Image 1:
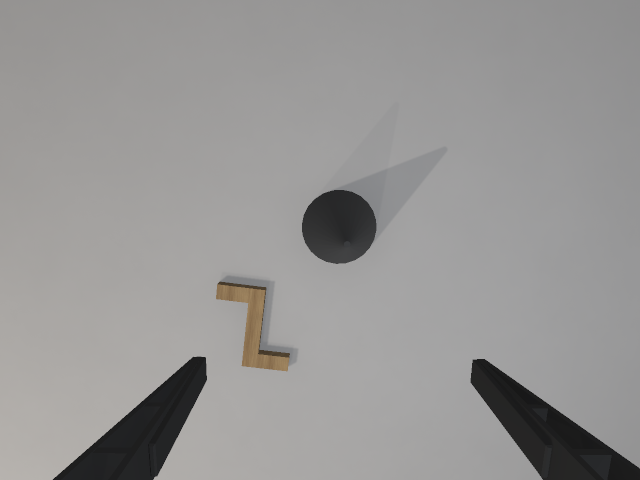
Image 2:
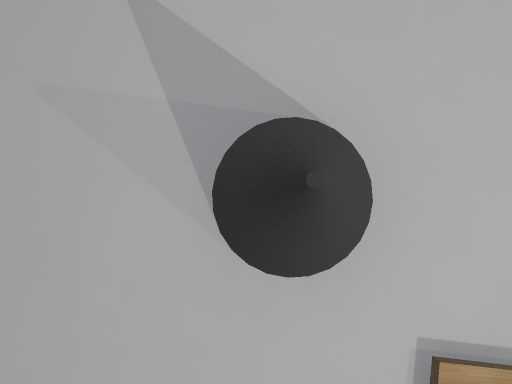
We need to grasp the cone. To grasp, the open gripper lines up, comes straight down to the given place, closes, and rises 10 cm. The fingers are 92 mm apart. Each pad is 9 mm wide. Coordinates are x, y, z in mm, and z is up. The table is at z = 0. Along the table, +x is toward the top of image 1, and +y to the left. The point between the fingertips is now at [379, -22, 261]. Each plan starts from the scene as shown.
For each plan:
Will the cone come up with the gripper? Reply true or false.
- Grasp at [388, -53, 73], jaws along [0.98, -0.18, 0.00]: false
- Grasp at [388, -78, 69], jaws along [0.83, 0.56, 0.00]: false
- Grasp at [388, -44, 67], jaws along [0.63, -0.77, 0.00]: true
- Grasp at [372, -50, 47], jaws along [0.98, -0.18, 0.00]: false
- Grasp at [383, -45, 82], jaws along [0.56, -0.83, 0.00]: false
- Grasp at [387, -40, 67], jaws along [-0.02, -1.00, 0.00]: true
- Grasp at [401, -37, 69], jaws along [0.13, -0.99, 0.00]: false
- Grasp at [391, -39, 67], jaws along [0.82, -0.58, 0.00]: true
